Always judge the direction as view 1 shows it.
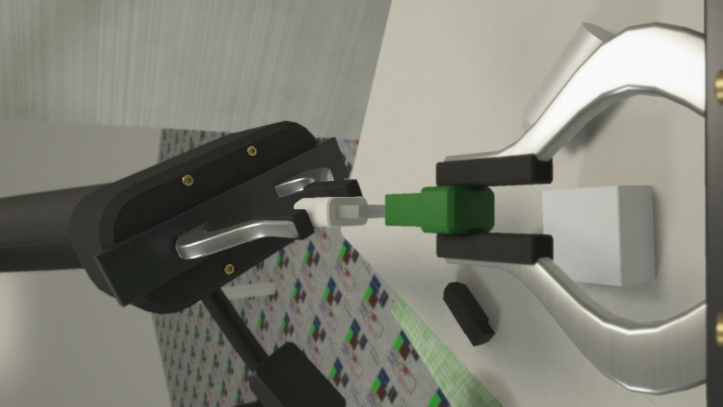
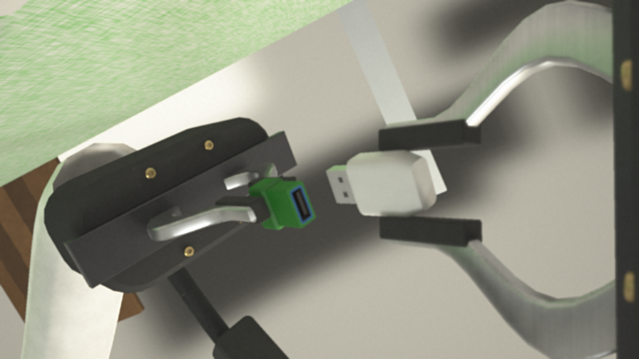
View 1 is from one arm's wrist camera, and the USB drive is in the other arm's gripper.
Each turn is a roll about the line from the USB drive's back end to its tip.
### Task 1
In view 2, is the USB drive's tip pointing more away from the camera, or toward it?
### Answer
Away
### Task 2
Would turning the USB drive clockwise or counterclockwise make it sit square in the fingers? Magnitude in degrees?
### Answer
25° counterclockwise
